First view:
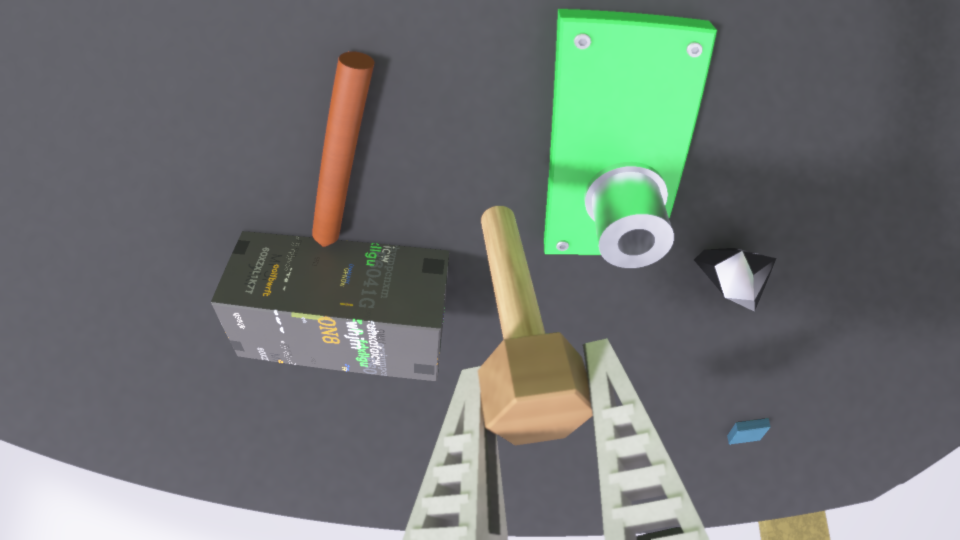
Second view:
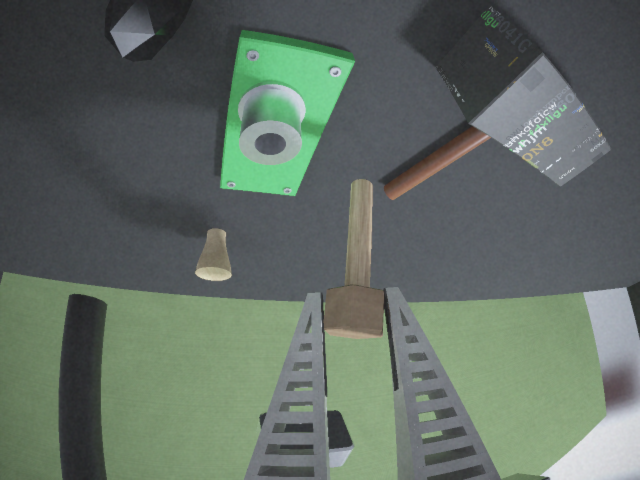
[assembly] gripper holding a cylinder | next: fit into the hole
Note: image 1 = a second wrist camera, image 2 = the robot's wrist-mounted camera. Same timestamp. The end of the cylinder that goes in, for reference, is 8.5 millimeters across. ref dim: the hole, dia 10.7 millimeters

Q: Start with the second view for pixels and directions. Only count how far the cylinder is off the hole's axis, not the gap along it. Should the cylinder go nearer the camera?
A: Yes

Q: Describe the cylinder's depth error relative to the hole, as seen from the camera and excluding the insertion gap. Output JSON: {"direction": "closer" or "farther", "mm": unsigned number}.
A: {"direction": "farther", "mm": 24.4}

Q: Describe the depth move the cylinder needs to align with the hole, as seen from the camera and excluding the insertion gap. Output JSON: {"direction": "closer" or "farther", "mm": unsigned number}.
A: {"direction": "closer", "mm": 24.4}

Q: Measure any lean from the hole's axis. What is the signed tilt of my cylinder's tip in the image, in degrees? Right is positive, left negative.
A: 10°

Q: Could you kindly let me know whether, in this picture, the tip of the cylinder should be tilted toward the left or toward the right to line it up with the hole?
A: The tip should be tilted toward the left.

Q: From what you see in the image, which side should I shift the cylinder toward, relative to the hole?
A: The left

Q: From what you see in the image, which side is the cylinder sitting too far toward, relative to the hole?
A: The right

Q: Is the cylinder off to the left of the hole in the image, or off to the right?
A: It's off to the right.
